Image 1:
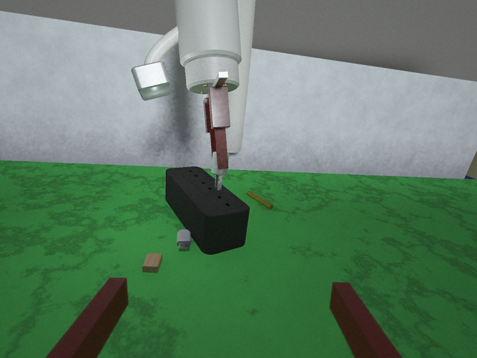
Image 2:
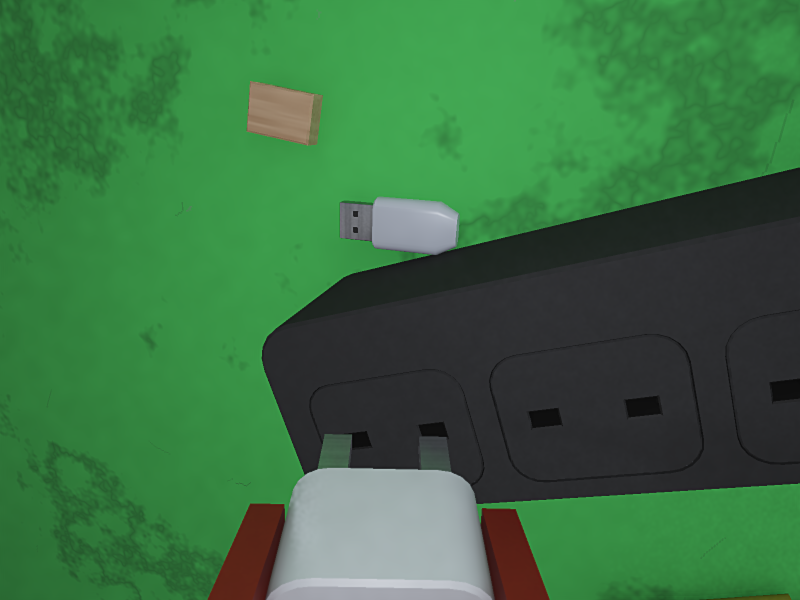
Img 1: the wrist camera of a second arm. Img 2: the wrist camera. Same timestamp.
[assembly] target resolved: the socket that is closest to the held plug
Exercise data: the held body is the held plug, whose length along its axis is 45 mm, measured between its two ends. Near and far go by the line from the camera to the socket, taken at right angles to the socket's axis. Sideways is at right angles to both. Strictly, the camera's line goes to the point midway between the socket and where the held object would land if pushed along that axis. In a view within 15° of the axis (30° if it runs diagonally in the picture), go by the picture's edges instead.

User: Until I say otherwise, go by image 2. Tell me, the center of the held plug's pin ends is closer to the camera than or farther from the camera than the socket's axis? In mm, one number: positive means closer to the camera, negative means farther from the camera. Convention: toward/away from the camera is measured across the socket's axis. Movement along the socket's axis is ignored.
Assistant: 8.8
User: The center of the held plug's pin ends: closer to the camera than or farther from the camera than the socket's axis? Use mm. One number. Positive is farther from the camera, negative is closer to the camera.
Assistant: -8.8
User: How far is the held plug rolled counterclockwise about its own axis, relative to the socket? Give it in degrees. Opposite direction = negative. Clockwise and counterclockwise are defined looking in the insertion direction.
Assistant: -20
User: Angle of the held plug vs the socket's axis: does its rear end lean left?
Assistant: No
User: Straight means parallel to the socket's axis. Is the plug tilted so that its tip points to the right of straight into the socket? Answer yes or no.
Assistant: no
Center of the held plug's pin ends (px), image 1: (217, 189)
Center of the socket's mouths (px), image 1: (223, 200)
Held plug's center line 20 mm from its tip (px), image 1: (219, 173)
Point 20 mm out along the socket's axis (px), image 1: (225, 185)
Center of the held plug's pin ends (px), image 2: (385, 441)
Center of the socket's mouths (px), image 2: (393, 436)
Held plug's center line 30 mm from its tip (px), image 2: (382, 544)
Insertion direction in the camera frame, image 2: [0.27, -0.32, 0.91]
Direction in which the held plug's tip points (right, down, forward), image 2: [-0.01, -0.38, 0.92]
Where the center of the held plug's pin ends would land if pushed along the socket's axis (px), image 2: (401, 409)
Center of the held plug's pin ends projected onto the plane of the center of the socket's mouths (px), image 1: (216, 200)
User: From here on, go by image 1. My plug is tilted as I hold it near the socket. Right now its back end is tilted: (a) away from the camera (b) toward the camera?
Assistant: a
